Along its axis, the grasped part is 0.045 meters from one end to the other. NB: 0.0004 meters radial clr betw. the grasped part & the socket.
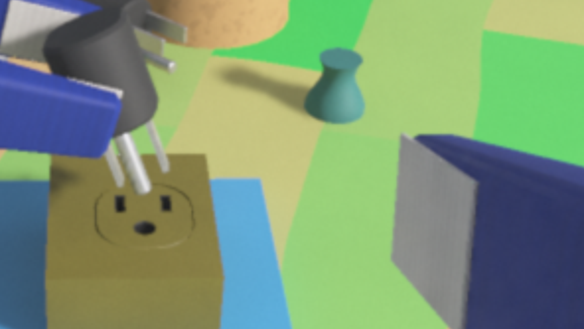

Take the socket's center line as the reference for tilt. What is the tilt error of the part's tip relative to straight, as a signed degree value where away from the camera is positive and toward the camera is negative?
-14°
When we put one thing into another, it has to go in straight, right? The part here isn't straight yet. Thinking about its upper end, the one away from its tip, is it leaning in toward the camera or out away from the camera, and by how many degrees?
Out away from the camera, 14 degrees.
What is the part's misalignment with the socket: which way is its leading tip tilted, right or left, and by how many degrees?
Right, 21 degrees
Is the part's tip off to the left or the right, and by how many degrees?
The right, 21°
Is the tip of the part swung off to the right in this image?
Yes.
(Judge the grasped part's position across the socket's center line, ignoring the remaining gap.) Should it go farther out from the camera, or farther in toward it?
Farther out from the camera, 4.1 mm.
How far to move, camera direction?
4.1 mm away from the camera.
